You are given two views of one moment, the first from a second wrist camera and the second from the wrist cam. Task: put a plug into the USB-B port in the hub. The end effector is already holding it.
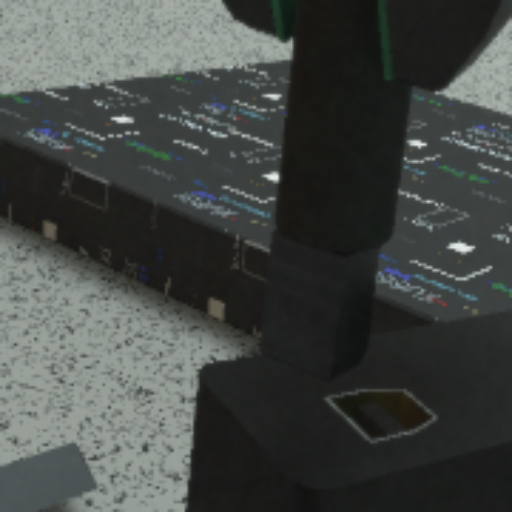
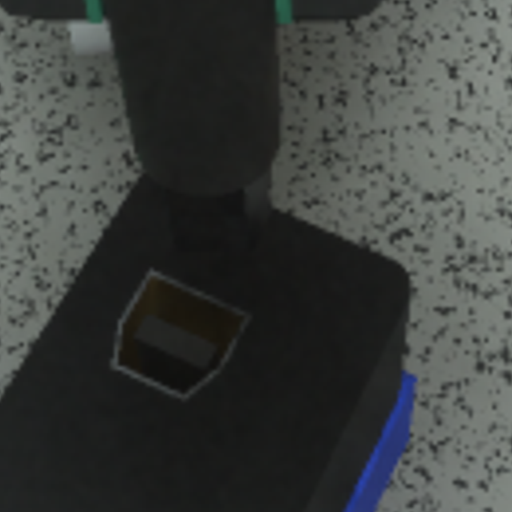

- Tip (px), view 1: [319, 355]
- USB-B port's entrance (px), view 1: [384, 411]
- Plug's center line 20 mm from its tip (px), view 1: [343, 146]
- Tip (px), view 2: [217, 211]
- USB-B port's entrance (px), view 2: [174, 337]
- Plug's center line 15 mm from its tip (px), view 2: [205, 115]
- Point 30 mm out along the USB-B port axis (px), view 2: [138, 156]
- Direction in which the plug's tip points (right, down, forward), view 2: [-0.06, 0.54, 0.84]
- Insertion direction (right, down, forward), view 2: [-0.06, 0.54, 0.84]
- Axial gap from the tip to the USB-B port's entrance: 7.4 mm
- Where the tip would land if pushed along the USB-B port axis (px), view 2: [222, 251]
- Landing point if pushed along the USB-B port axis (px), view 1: [310, 428]
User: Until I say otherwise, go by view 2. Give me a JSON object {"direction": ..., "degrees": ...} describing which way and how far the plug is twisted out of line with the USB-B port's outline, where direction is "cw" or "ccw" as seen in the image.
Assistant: {"direction": "ccw", "degrees": 24}
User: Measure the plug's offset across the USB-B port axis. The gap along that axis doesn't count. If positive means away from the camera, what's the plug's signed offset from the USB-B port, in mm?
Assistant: +6.6 mm
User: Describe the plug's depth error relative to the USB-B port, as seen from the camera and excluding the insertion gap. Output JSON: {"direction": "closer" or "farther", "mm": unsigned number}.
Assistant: {"direction": "farther", "mm": 6.6}
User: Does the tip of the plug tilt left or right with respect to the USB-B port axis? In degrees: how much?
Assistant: 0°
